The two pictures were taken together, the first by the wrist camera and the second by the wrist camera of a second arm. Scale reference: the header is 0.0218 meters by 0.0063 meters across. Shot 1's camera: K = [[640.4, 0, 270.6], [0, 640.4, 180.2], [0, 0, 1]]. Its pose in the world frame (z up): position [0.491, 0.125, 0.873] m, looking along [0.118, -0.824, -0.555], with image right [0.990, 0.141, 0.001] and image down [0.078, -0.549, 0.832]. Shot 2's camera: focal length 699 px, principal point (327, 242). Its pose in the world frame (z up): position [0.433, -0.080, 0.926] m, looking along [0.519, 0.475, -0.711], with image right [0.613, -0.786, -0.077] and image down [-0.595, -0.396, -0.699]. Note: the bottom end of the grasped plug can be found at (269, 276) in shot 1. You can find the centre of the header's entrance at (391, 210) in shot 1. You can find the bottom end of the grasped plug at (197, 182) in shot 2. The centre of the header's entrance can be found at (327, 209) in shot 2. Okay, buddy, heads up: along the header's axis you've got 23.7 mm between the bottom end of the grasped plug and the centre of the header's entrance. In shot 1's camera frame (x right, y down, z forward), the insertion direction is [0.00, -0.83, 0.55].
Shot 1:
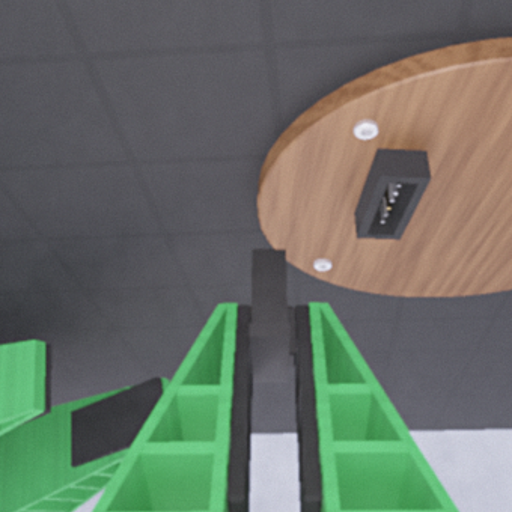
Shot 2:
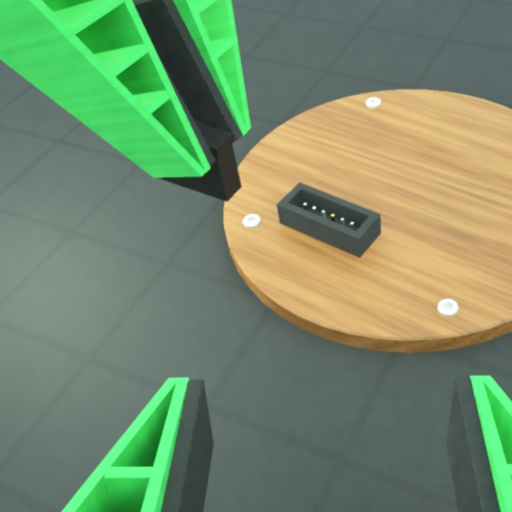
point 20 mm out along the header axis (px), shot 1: (401, 296)
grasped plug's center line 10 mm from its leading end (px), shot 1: (269, 331)
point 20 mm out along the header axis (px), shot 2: (321, 148)
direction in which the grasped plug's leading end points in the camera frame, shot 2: [0.08, 0.70, 0.70]
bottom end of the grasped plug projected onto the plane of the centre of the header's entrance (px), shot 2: (216, 254)
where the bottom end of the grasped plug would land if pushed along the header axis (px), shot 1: (269, 166)
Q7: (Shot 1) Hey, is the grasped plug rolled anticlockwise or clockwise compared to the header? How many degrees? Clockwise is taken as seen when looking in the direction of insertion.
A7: anticlockwise, 5°
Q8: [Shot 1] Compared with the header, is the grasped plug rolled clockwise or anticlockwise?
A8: anticlockwise
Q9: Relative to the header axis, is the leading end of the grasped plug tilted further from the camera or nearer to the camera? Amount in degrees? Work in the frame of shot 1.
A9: further, 1°
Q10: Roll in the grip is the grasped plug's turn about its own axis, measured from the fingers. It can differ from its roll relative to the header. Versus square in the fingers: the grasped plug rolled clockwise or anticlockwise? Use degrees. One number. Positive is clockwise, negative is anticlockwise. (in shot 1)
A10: 0
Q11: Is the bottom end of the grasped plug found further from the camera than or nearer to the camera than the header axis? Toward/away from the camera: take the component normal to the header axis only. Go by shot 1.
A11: nearer
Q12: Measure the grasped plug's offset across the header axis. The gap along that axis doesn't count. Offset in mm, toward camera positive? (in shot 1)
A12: 19.9 mm
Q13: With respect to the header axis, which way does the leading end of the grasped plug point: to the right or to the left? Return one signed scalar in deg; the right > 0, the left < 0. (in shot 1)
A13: 0
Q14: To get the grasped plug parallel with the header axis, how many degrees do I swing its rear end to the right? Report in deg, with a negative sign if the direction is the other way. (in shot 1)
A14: 0
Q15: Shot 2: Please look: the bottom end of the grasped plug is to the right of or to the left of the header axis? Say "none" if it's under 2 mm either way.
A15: left
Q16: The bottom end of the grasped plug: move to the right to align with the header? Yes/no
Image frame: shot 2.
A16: yes
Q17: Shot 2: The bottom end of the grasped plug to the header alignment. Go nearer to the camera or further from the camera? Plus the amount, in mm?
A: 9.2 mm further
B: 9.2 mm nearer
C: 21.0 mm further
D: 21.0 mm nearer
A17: A
